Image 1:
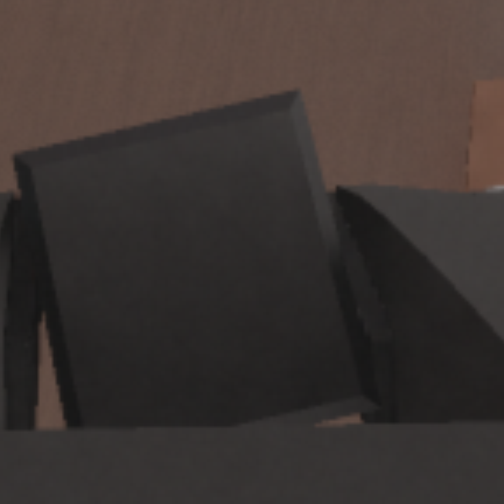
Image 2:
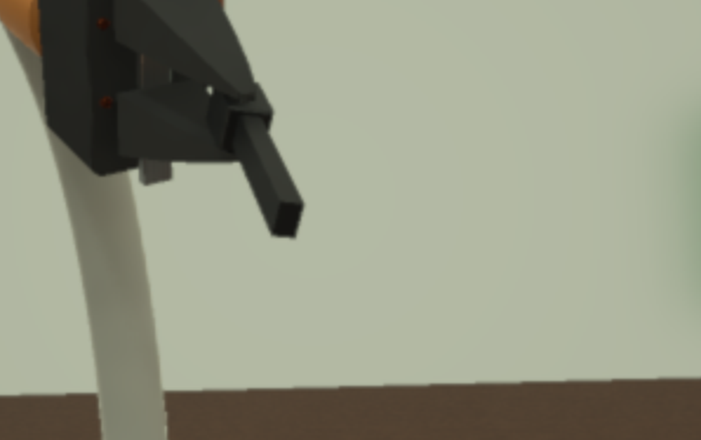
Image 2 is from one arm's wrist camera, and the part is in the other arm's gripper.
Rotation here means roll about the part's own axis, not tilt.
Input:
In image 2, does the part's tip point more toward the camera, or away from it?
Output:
Toward
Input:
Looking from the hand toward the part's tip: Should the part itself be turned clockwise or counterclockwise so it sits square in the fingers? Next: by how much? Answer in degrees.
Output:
11° clockwise
